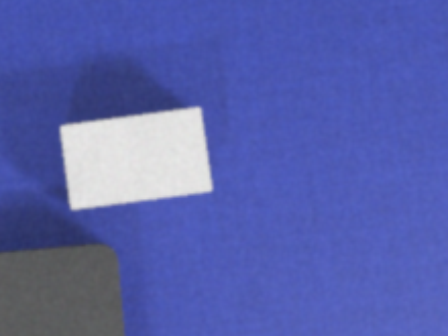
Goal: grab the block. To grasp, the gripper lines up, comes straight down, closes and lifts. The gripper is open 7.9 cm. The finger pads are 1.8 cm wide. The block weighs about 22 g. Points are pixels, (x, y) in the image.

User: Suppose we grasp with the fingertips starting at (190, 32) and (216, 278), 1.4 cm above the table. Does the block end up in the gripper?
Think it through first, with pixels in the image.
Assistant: Way in: clear.
The fingers overlap it by 0.8 cm from their tips.
Width at the pads: 2.5 cm
Once gripped, the pads press on it head-on.
Weight: about 22 g
Center of mass: (135, 159), 1.9 cm horizontally from the middle of where it's gripped
The pads can hold that.
Answer: Yes
